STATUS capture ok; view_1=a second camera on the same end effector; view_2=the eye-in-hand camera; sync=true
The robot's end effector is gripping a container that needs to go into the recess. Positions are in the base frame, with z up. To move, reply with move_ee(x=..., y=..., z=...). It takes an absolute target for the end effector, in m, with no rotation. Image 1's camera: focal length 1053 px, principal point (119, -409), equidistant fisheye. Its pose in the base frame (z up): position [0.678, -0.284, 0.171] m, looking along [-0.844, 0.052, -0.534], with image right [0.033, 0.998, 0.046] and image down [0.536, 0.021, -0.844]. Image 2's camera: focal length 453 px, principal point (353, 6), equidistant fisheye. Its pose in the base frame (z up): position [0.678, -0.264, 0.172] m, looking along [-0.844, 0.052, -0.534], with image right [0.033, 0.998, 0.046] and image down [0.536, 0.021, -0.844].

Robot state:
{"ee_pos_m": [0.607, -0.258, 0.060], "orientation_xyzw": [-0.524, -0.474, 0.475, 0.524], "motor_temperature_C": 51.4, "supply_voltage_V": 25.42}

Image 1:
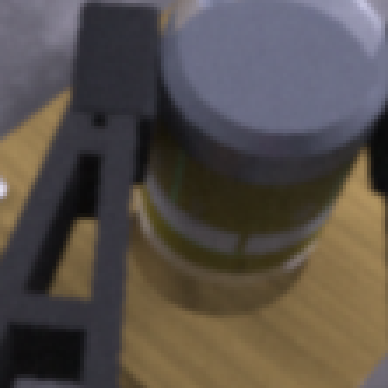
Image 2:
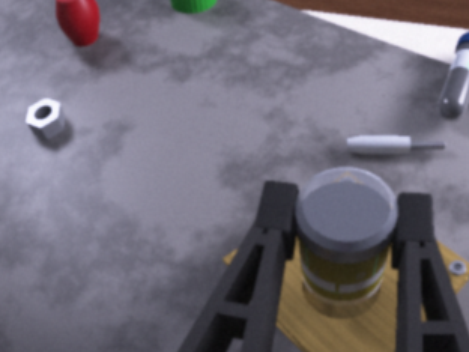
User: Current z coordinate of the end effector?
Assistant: 0.060 m

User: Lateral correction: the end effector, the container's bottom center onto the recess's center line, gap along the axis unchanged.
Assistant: move_ee(x=0.607, y=-0.258, z=0.060)

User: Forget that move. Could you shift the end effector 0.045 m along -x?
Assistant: move_ee(x=0.562, y=-0.258, z=0.060)
